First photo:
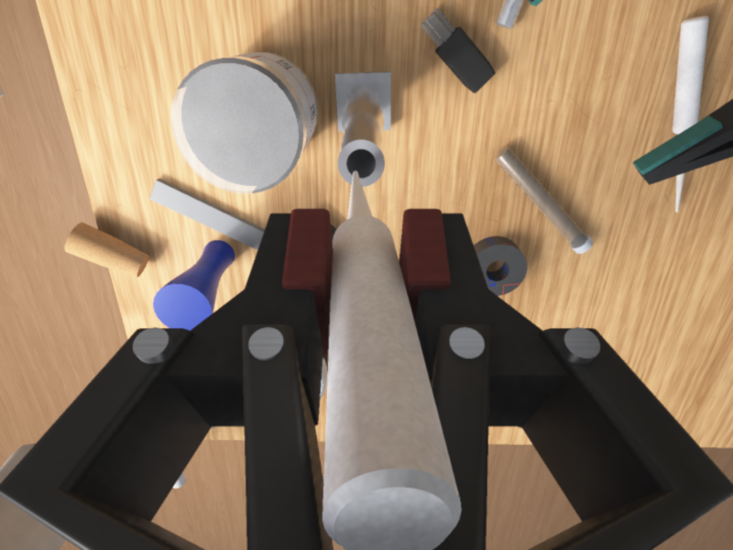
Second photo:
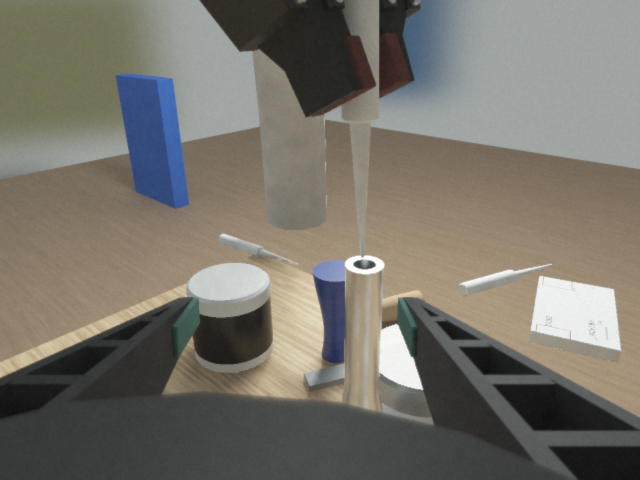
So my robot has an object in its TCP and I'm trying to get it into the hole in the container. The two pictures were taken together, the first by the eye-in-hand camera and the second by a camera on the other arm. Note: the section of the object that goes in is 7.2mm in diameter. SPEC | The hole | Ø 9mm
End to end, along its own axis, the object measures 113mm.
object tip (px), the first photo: x=355, y=173
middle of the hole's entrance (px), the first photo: x=361, y=163
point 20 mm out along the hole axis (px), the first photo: x=360, y=182
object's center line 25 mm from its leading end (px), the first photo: x=358, y=199
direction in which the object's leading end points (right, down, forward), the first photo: [-0.05, -0.47, 0.88]
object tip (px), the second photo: x=362, y=257
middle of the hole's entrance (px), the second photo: x=364, y=264
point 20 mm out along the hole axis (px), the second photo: x=365, y=214
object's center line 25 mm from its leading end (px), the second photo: x=361, y=195
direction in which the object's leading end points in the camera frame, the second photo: [0.05, 0.90, 0.44]
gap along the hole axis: 1.5 mm
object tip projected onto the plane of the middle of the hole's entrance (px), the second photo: x=362, y=260
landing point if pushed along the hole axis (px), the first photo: x=355, y=171
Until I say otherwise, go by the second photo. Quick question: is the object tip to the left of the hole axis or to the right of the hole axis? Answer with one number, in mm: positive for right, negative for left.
-0.9
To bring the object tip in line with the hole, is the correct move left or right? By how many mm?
right, 0.9 mm
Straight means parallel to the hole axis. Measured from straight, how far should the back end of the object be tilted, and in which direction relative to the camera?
2°, away from the camera
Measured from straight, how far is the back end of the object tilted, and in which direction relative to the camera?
2°, toward the camera
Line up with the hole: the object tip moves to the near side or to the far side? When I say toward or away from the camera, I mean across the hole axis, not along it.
near side
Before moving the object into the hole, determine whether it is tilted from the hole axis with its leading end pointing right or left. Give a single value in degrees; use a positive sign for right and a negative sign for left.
2
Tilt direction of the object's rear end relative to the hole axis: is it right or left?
left
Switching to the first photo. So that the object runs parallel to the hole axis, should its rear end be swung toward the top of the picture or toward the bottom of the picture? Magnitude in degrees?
0 degrees
